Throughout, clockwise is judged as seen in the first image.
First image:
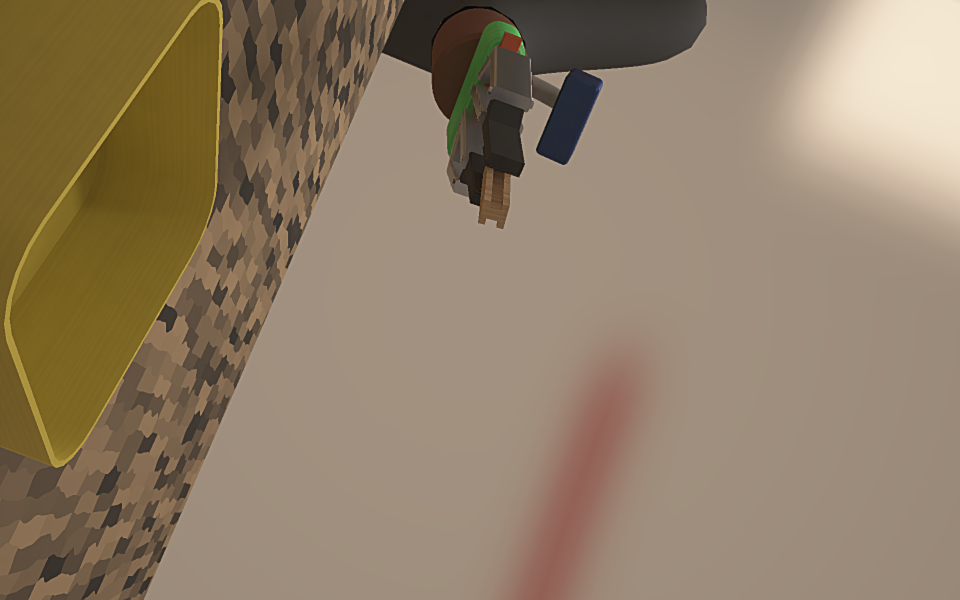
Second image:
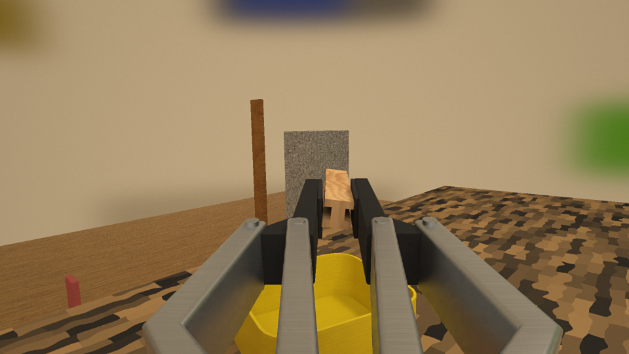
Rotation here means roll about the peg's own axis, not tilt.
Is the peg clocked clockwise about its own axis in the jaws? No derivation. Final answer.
No
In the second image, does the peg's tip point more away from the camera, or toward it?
Away
